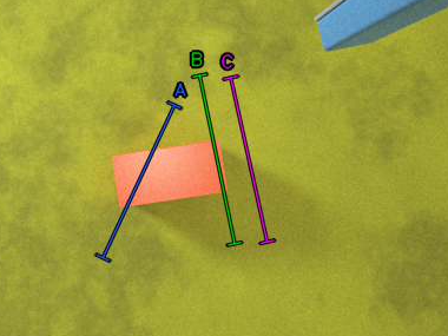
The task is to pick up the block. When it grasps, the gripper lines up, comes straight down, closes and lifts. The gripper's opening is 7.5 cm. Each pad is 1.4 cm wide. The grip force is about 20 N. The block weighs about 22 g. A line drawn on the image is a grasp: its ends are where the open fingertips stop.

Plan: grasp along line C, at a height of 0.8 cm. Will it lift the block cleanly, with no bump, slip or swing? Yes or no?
No
